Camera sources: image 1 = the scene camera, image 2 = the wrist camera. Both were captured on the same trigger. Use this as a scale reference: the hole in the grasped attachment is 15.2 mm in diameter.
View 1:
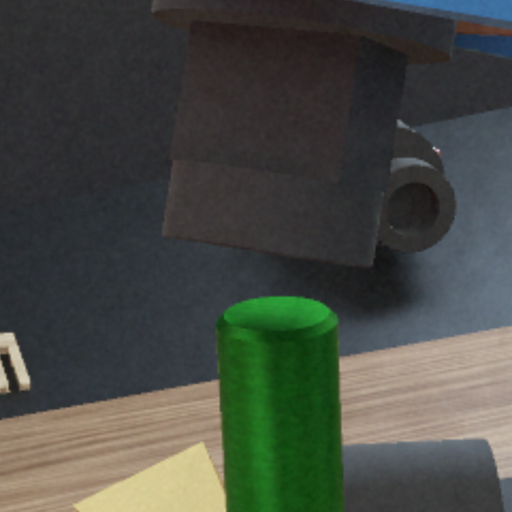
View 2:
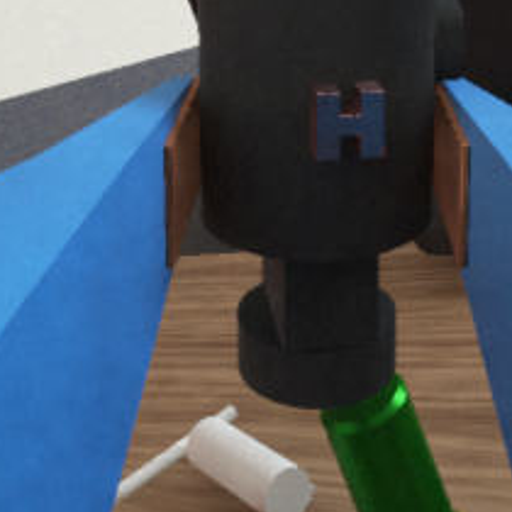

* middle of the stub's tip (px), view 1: (276, 313)
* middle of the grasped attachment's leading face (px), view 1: (266, 251)
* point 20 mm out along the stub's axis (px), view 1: (269, 152)
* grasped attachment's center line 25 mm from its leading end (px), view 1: (299, 40)
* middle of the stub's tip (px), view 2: (360, 395)
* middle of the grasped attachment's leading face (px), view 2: (316, 362)
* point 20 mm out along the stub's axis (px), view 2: (318, 286)
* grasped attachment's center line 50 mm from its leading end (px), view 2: (316, 51)
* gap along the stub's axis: 9.3 mm
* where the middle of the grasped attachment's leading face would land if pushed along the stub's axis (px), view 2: (336, 412)
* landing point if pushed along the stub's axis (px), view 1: (269, 326)
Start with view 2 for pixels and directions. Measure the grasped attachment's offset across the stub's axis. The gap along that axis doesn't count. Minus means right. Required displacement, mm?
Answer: -4.5 mm
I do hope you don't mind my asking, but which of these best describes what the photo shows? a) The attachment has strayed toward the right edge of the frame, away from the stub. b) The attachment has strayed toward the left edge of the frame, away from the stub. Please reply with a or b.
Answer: b
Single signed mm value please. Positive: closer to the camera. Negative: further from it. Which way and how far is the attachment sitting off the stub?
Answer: 1.5
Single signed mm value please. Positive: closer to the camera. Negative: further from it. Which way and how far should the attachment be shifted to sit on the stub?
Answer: -1.5
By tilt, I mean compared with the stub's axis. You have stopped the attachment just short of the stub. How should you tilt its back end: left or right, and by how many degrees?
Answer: Left, 20°
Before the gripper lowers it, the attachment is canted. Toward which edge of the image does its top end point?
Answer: Right
